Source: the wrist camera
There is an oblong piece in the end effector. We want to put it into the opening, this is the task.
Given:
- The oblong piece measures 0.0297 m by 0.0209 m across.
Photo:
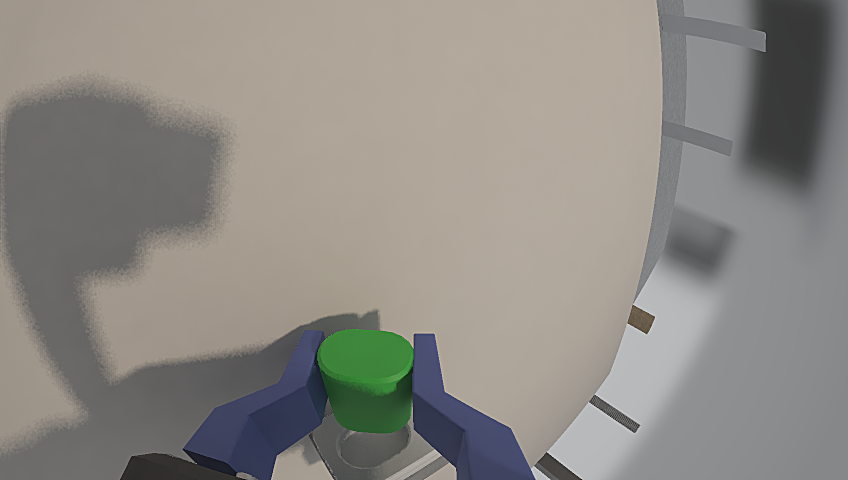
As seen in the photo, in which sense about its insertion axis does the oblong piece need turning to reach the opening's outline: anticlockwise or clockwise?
anticlockwise
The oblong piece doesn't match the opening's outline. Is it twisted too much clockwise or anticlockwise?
clockwise
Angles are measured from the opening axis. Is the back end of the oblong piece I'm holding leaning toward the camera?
Yes.
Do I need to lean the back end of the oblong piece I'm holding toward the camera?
No.
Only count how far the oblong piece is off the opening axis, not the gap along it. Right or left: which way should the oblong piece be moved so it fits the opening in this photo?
left
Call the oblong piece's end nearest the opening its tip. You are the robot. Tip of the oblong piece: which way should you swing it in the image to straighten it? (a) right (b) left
a
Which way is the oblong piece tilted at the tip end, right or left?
Left
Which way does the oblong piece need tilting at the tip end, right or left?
Right
